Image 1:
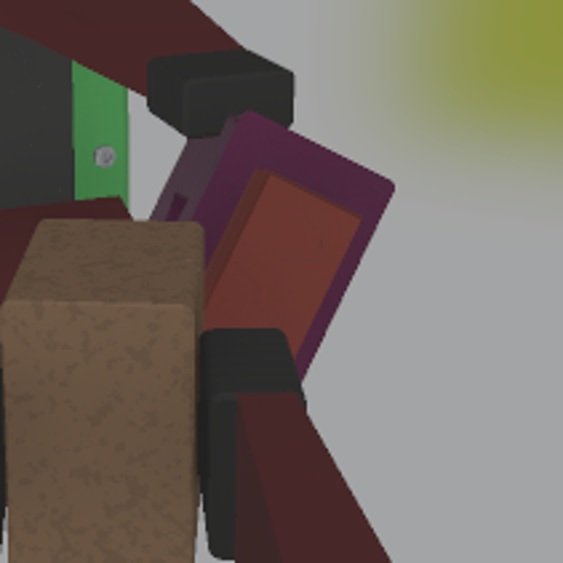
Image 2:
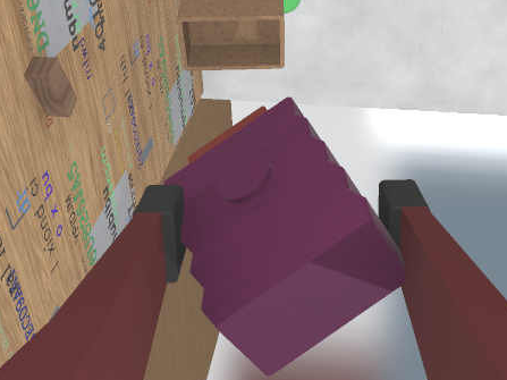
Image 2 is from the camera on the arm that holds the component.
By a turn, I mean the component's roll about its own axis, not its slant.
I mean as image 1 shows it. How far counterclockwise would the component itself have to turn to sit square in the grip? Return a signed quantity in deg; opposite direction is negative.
28.7
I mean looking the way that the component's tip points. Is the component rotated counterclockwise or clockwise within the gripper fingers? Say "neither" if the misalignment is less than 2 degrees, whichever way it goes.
Counterclockwise
